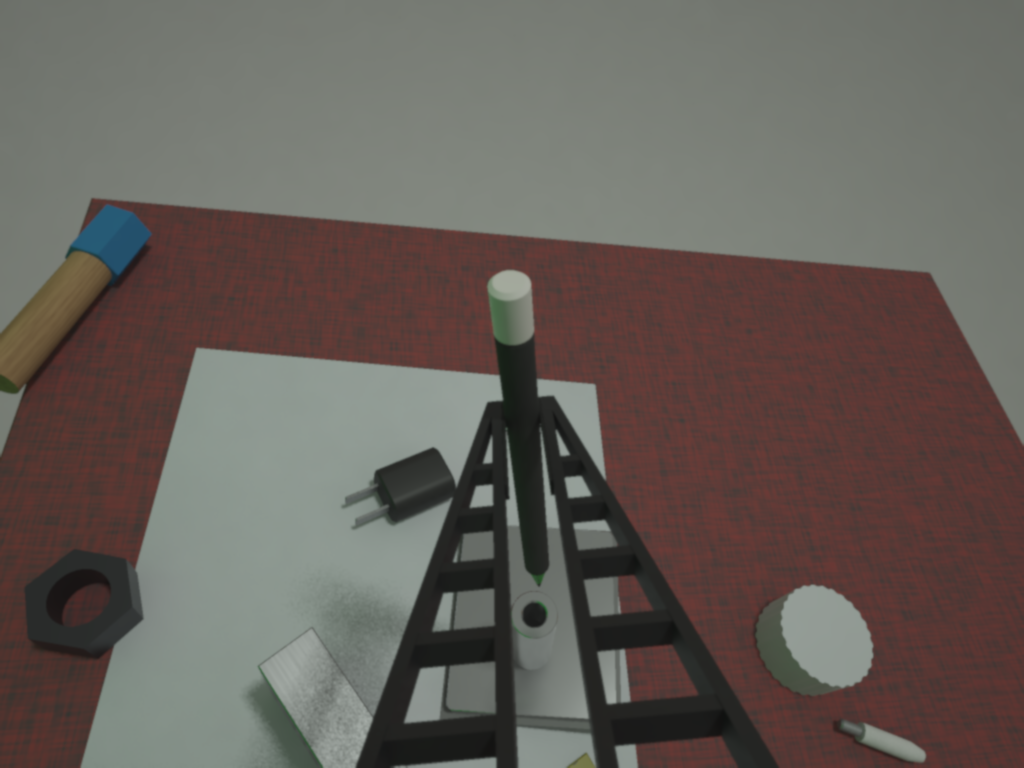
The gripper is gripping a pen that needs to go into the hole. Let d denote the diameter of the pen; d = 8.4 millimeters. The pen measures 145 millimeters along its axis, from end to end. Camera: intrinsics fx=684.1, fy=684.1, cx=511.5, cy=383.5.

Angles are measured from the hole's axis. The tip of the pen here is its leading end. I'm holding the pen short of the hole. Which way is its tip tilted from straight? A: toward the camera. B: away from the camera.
A
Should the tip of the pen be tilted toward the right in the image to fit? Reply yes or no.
no
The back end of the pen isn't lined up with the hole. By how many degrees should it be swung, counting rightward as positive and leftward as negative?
+5°
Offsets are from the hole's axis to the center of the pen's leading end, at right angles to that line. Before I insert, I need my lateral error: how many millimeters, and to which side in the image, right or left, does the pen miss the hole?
0.7 mm, right
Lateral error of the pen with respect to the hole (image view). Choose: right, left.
Right
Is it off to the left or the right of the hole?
right
